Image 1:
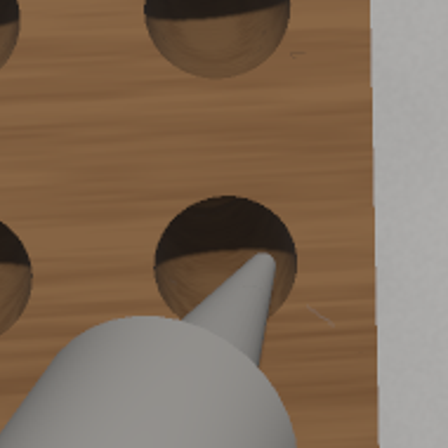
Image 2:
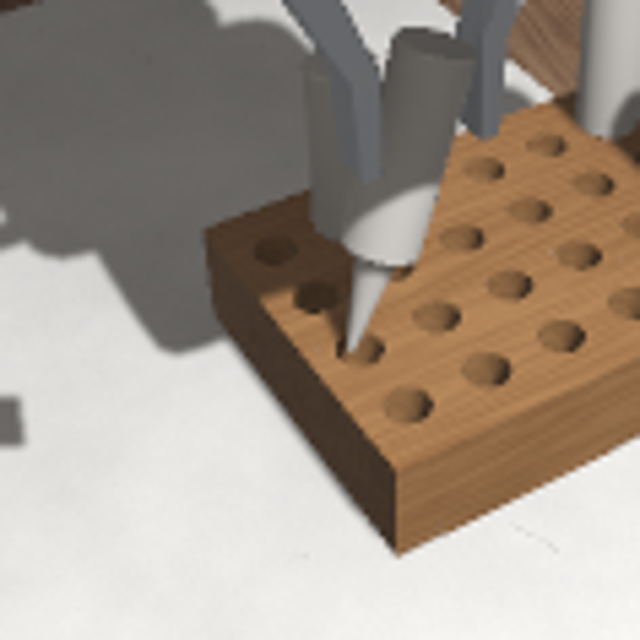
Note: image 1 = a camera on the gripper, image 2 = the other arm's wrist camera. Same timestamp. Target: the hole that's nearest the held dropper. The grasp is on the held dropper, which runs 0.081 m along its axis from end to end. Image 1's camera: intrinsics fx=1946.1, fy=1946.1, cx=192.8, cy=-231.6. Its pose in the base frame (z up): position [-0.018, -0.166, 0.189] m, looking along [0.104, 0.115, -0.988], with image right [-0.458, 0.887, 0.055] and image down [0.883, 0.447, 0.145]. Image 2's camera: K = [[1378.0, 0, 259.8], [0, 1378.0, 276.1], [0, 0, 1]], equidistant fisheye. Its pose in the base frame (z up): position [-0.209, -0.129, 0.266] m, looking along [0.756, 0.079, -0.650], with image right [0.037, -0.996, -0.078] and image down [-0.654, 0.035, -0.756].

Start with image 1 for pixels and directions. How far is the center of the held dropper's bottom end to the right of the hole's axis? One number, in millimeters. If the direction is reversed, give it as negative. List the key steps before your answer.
Tip at [263, 265], hole at [225, 264]
Gap along the axis ≈ 2.2 mm
Pushed straight in, it lands at [260, 254]
Its miss has a component of 36.4 px right
Scale that way ≈ 11.81 px/mm
Offset = 36.4 / 11.81 = 3.1 mm
So: +3.1
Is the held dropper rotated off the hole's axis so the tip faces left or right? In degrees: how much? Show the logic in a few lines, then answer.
Tip at [263, 265]
20 mm back along its center line: [200, 377]
If it were straight, that would be at [287, 373]
The difference has a component of 86.2 px left
At about 13.6 px/mm, that's 86.2 / 13.6 = 6.3 mm
Its tail end leans asin(6.3 / 20) = 18° that way, so its tip points right
So: 18° right
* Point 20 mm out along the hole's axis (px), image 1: [244, 371]
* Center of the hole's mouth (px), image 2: [359, 349]
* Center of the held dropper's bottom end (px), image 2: [350, 349]
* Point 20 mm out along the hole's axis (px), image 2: [357, 288]
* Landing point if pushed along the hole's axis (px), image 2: [350, 355]
